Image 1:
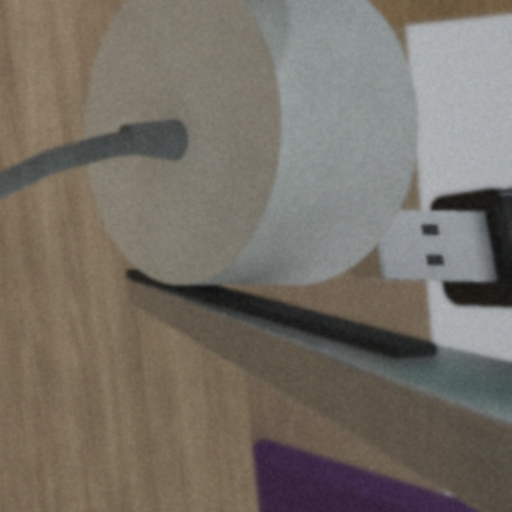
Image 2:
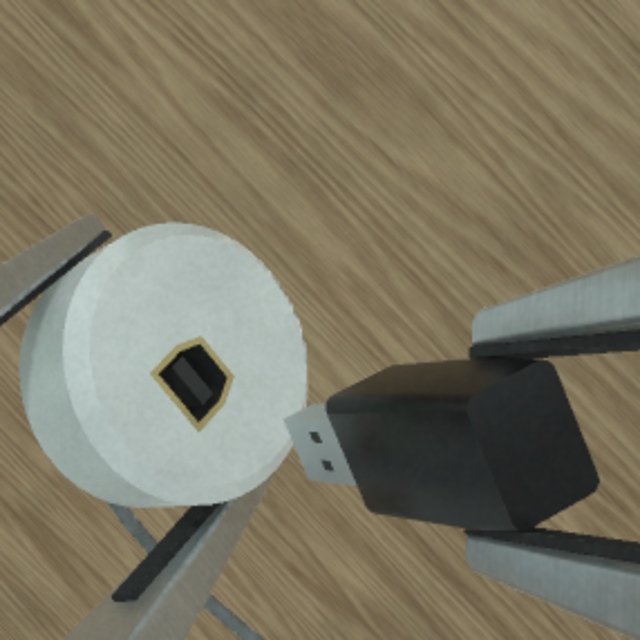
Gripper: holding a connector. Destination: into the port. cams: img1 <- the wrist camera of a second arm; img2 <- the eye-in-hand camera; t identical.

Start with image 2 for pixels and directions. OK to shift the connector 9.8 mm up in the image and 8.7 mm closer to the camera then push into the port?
Not yet. Swing the connector's tail end 5° up in the image and 10° farther from the camera, pivoting on its tip. Roll it 17° counterclockwise, as seen from its tail end. Then make that move, and guide it straight in.
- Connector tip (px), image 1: (358, 245)
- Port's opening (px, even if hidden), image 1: (305, 141)
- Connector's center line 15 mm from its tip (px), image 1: (495, 248)
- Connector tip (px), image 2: (320, 436)
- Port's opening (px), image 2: (196, 379)
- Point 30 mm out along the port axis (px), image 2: (372, 333)
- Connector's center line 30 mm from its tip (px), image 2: (508, 443)
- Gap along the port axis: 9.8 mm
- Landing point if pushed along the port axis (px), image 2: (268, 443)
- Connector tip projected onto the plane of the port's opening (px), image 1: (282, 244)
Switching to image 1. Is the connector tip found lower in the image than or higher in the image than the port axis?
Lower
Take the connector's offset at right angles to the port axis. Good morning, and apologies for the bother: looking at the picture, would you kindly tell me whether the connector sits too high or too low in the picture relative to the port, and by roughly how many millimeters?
Too low, by 12.4 mm
